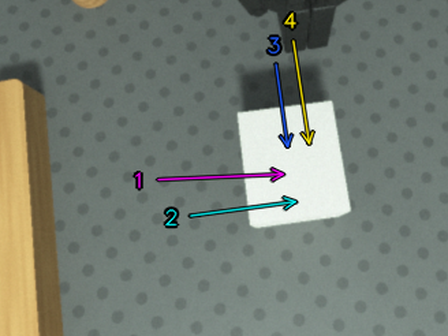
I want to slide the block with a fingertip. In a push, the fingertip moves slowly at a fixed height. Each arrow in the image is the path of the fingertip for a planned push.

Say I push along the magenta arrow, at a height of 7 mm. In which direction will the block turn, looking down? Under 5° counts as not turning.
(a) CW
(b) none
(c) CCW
b
